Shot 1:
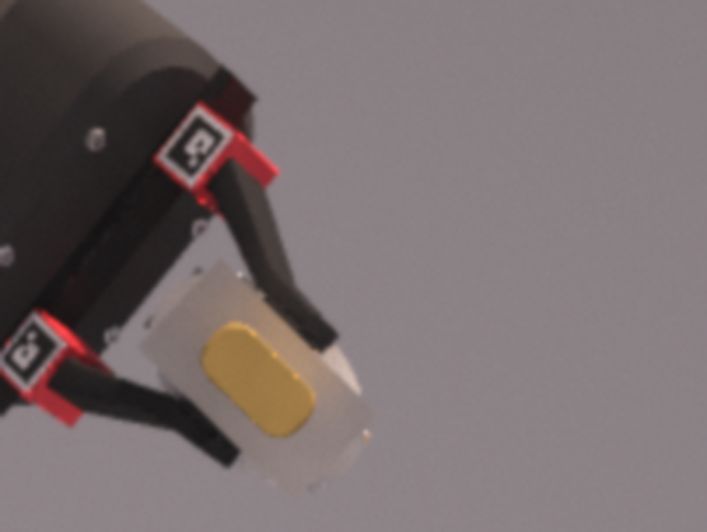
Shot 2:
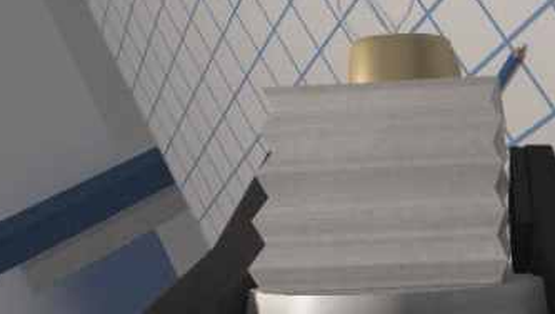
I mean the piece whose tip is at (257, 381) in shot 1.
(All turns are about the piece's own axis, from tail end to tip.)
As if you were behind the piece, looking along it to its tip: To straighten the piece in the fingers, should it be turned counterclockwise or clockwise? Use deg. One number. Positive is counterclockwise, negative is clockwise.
-4
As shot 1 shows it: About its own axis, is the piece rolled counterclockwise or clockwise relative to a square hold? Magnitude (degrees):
4° clockwise
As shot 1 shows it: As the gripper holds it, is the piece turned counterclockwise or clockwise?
clockwise
